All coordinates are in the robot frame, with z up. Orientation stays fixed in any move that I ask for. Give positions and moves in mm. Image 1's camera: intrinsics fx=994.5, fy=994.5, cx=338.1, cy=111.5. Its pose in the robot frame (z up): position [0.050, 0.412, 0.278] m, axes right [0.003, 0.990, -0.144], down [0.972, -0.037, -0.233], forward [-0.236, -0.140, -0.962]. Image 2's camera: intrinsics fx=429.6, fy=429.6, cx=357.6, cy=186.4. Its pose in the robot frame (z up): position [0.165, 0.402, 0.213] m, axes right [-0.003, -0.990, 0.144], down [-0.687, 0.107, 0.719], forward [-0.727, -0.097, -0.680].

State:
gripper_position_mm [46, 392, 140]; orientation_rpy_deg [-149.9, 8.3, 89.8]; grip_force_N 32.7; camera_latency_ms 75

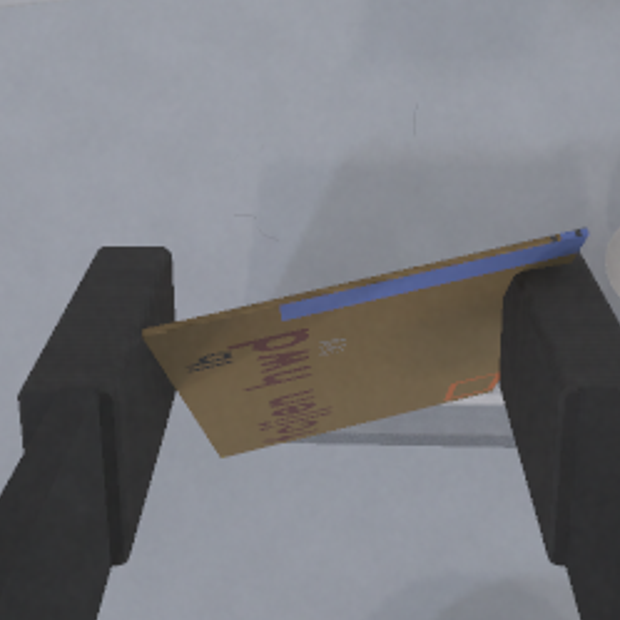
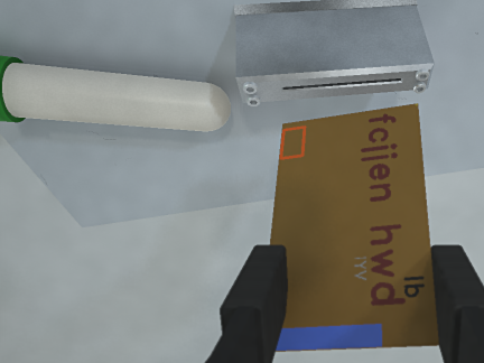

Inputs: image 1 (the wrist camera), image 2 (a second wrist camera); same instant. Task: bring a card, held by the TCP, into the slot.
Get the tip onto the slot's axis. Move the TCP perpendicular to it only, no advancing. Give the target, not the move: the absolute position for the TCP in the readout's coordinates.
[29, 390, 136]

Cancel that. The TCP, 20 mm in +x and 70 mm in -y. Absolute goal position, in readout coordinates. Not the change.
[66, 322, 140]

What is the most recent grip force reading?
32.7 N
